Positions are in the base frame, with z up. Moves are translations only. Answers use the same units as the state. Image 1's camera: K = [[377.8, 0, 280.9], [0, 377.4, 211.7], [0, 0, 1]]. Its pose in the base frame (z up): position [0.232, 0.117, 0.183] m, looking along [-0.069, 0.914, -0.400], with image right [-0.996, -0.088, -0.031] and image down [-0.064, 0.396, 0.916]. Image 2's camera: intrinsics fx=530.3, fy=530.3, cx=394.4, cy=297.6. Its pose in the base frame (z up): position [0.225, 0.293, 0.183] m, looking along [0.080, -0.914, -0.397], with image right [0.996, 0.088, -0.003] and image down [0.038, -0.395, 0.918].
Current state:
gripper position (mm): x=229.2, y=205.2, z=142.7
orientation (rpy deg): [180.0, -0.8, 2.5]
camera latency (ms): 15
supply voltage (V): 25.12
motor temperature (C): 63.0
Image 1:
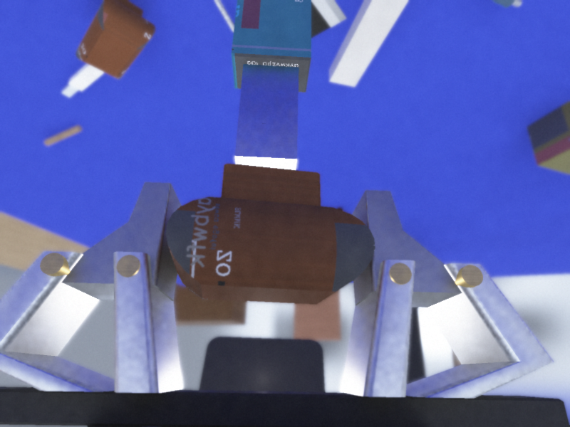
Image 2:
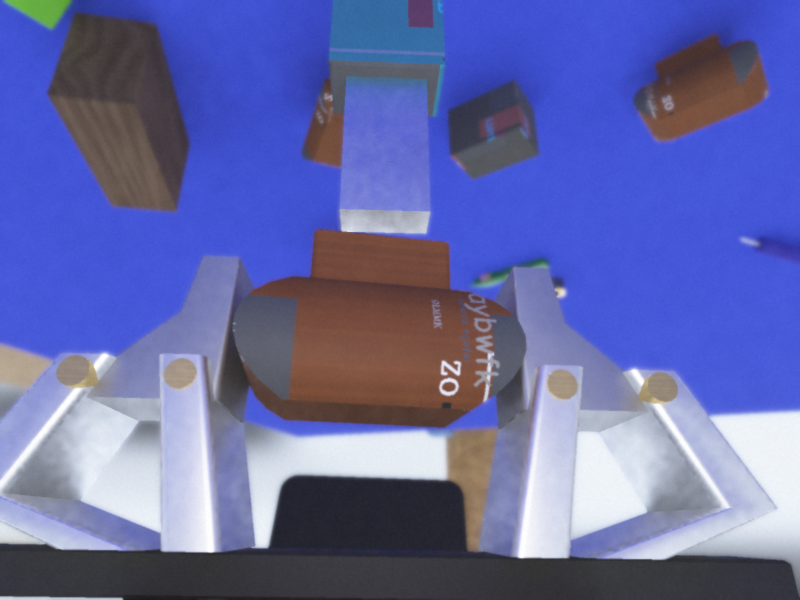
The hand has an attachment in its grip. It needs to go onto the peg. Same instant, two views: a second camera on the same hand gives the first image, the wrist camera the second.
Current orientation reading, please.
[180.0, -0.8, 2.5]

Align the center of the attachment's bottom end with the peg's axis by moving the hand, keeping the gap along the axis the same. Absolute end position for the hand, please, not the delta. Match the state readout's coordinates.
x=230.3, y=207.2, z=142.7

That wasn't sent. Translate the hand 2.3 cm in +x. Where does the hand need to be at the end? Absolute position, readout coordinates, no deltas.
x=252.2, y=205.2, z=142.7
